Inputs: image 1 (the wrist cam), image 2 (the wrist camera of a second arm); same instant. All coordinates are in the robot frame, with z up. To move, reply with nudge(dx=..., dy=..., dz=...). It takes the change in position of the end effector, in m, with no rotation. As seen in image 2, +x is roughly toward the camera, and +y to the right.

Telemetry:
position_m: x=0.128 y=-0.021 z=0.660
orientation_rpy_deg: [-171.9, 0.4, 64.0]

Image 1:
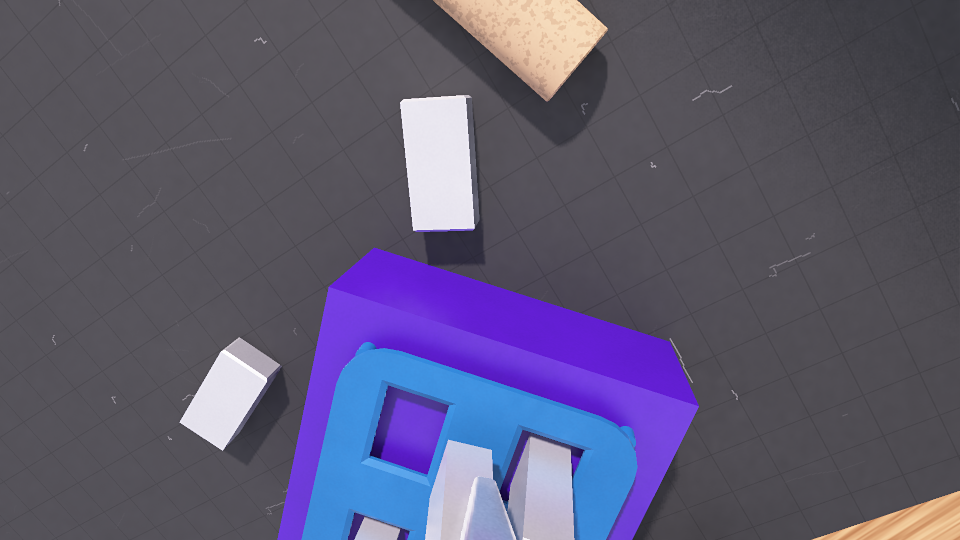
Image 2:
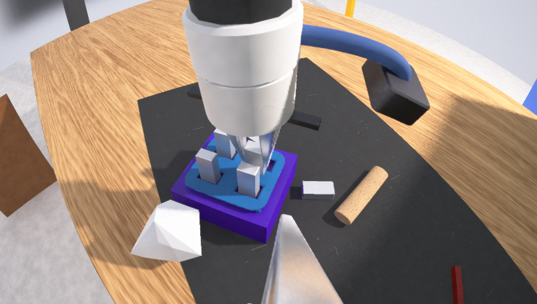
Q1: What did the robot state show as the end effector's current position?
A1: x=0.128 y=-0.021 z=0.660
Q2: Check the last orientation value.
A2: [-171.9, 0.4, 64.0]
